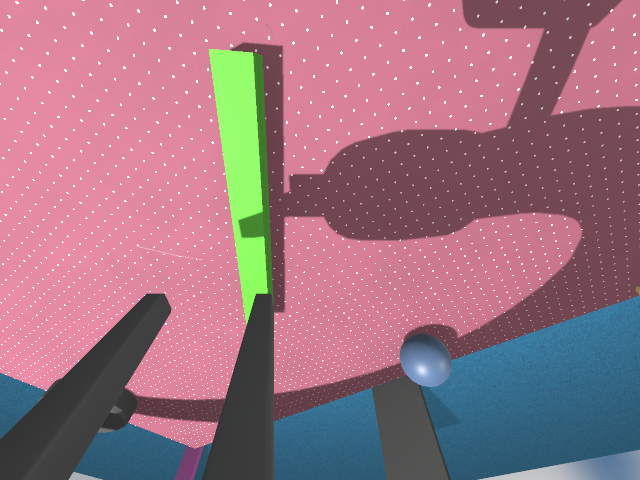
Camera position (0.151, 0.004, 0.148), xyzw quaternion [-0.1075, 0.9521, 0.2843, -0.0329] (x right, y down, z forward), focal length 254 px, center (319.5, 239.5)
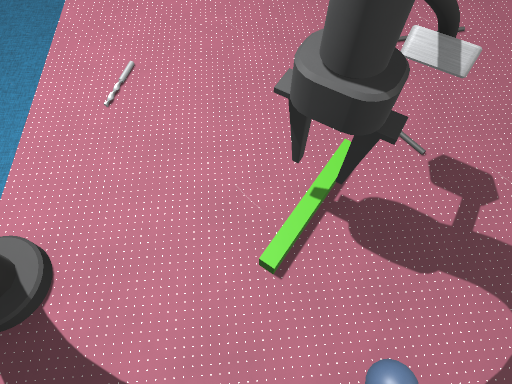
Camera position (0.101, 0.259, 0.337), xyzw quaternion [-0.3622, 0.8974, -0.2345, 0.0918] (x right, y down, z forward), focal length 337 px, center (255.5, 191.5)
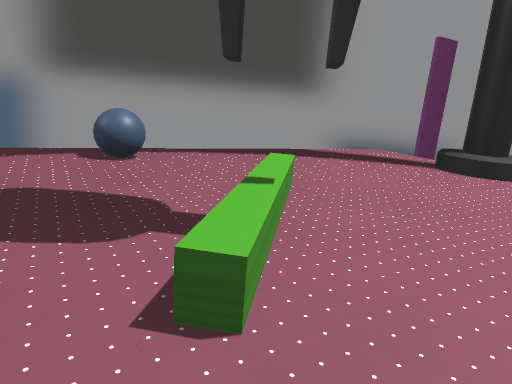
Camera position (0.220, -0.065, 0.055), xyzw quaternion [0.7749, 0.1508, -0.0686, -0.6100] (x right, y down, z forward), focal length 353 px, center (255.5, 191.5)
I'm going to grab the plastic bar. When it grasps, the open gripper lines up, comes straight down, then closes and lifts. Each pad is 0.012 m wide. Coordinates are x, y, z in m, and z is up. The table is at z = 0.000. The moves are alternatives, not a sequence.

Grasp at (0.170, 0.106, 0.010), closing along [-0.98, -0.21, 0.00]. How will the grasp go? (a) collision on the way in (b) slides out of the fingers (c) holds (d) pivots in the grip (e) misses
c

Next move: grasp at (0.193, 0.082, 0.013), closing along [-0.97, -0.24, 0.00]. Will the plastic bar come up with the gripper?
No

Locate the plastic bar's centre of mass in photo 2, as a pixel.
(311, 201)

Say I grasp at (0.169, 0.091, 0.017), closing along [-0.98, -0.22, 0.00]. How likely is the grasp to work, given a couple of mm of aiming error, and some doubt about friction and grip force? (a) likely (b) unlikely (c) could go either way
a

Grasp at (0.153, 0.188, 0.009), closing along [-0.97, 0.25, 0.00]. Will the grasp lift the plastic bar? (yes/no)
no

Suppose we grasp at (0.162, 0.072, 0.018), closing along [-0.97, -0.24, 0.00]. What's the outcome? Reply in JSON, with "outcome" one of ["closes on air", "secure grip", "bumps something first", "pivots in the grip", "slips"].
{"outcome": "bumps something first"}

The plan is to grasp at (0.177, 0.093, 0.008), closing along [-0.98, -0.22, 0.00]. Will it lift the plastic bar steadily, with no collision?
Yes

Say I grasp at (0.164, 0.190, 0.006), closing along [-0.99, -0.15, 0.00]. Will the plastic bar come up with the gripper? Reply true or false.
false

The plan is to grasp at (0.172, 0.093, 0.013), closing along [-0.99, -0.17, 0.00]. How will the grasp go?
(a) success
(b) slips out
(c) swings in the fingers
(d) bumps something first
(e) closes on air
a

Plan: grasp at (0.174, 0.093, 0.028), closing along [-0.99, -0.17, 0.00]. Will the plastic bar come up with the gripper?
No
